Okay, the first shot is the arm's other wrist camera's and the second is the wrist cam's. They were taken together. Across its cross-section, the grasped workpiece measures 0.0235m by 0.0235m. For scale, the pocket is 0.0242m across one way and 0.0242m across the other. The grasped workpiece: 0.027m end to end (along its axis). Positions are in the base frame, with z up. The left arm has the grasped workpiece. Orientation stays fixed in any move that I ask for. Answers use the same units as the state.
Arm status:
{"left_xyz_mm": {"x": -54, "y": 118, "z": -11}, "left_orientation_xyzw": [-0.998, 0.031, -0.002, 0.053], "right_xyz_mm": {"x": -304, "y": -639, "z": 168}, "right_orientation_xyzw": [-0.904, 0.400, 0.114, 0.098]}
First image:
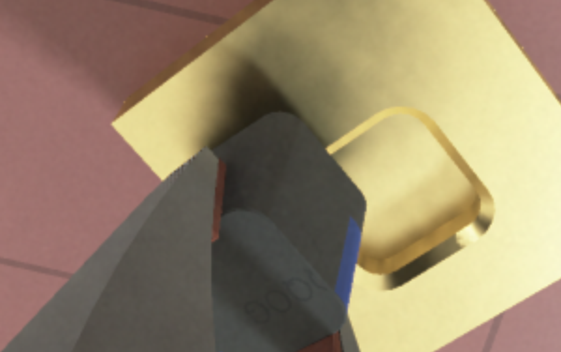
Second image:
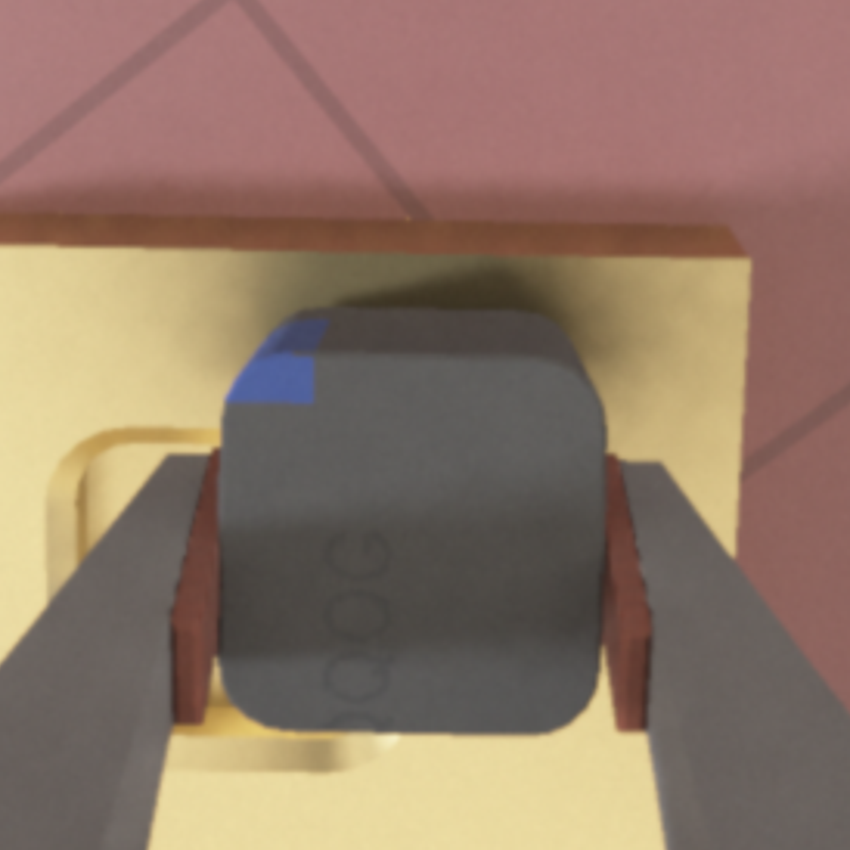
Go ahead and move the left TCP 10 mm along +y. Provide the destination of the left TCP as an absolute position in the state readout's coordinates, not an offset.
{"x": -54, "y": 128, "z": -11}
